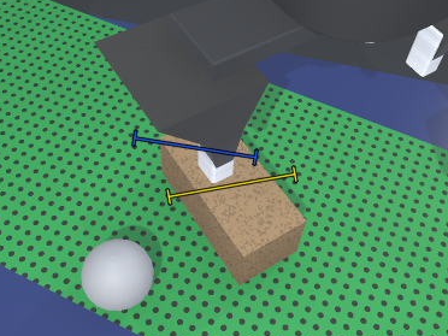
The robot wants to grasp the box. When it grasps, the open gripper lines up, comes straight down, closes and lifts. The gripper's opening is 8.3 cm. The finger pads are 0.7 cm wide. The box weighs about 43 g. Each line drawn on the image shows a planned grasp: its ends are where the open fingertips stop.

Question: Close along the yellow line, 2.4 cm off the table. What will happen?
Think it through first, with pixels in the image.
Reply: Open fingertips: (168, 196) and (294, 174)
Way in: clear.
The fingers overlap it by 1.6 cm from their tips.
Width at the pads: 4.7 cm
Once gripped, the pads press on it about 15° from head-on.
Weight: about 43 g
Center of mass: (228, 195), 0.4 cm horizontally from the middle of where it's gripped
The pads can hold that.
Answer: It's held firmly, and lifts cleanly.
